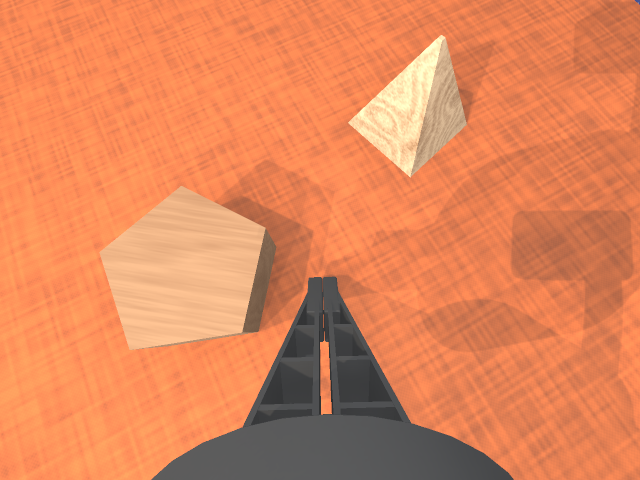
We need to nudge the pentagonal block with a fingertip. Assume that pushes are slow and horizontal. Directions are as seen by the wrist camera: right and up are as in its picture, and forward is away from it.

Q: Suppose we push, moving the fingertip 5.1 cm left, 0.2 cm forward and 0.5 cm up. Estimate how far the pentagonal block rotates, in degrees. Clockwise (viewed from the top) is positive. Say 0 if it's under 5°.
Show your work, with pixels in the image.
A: The push goes from [322, 290] to [232, 281].
In the image, it goes mostly left.
The center of mass is at [198, 272]. Projected to the push's height, it's at [206, 276].
The push's line passes through the center of mass.
Pushing left, through the center of mass, slides it with almost no turn.
Answer: 0
